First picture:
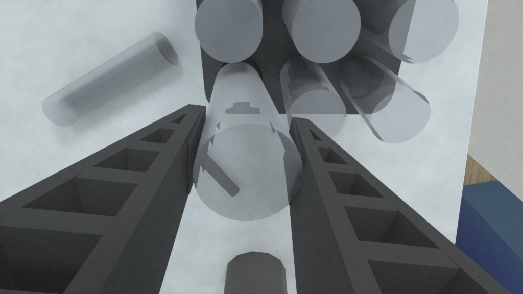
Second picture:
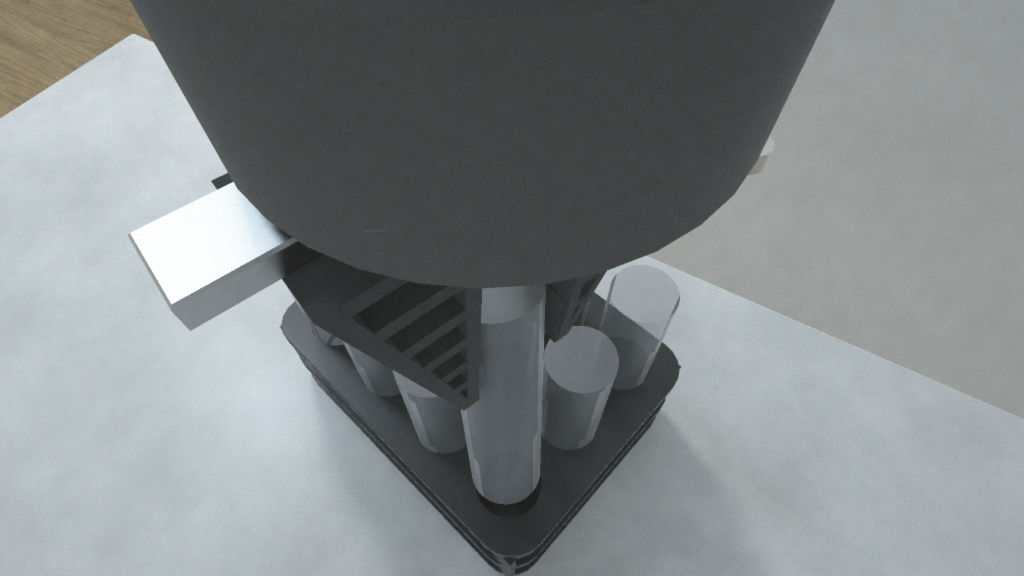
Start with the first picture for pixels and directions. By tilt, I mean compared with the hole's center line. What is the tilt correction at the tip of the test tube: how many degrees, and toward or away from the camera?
8.1° toward the camera
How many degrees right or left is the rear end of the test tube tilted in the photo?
3.7° right.
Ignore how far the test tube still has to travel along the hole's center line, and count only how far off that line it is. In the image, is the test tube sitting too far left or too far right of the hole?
Left
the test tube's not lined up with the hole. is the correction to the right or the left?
to the right
